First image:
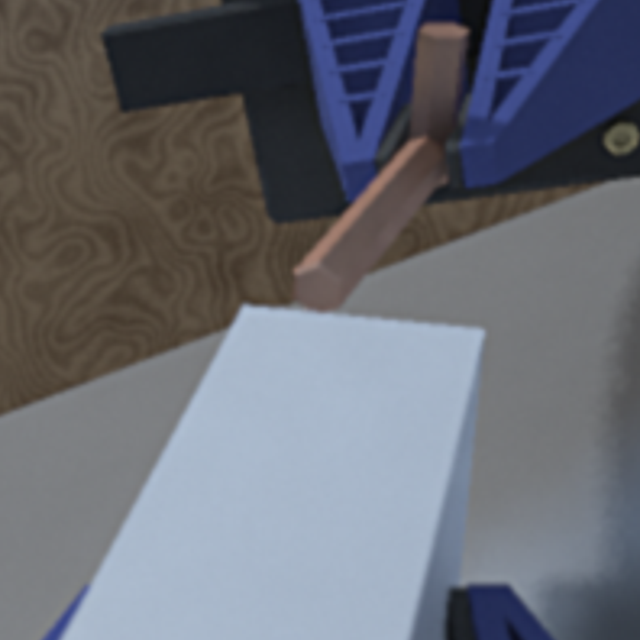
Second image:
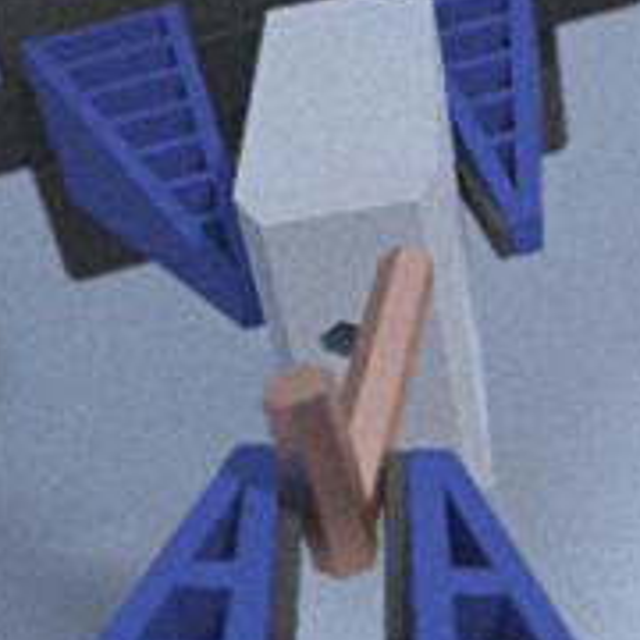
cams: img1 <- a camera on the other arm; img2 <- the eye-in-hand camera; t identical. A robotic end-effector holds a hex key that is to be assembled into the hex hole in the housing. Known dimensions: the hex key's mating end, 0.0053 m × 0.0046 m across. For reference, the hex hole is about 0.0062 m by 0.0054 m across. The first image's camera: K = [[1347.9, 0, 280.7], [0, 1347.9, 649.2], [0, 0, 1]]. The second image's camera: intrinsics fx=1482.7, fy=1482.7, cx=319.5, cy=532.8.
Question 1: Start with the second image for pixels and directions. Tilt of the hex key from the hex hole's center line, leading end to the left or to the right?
Right

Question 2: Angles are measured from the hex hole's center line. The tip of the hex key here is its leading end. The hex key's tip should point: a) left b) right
a

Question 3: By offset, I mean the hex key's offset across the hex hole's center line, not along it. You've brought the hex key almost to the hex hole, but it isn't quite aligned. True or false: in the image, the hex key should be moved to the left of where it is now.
True

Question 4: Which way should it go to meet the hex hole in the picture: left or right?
Left

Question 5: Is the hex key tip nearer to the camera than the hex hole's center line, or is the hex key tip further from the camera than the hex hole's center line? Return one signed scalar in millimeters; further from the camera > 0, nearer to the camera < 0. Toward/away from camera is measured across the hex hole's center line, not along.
-14.3

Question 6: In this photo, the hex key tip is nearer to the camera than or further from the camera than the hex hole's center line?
Nearer

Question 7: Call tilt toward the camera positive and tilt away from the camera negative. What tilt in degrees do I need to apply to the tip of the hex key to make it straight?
-2°
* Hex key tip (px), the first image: (315, 290)
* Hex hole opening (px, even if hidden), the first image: (383, 479)
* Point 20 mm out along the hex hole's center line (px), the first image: (416, 371)
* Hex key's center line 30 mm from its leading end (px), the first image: (414, 173)
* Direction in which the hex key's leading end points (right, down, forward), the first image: [-0.37, 0.60, -0.71]
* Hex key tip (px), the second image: (408, 266)
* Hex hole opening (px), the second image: (346, 346)
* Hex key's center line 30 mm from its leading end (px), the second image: (353, 474)
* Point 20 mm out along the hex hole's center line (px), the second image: (341, 463)
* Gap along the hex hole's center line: 9.5 mm
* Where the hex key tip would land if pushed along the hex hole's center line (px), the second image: (407, 217)
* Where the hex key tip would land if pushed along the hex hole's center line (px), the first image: (292, 340)

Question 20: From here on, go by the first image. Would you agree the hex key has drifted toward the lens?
Yes
